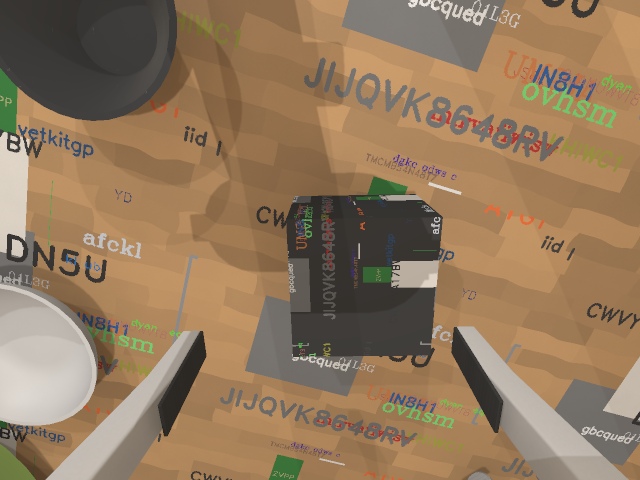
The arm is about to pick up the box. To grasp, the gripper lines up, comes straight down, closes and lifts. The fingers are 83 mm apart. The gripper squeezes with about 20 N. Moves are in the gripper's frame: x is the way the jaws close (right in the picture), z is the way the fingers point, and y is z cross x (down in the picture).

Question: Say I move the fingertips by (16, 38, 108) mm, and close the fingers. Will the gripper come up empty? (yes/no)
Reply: no

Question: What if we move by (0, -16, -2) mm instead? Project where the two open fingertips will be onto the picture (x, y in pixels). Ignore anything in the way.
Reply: (196, 303) and (459, 299)

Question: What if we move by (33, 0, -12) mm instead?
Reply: (301, 364) and (576, 360)

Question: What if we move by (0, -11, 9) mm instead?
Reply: (208, 300) and (446, 296)

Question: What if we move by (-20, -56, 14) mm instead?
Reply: (135, 170) and (391, 164)

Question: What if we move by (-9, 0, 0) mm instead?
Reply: (178, 342) and (425, 338)

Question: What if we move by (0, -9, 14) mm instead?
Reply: (214, 299) and (441, 295)

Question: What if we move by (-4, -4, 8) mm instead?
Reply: (197, 321) and (433, 317)

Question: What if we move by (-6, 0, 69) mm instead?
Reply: (235, 264) and (396, 261)
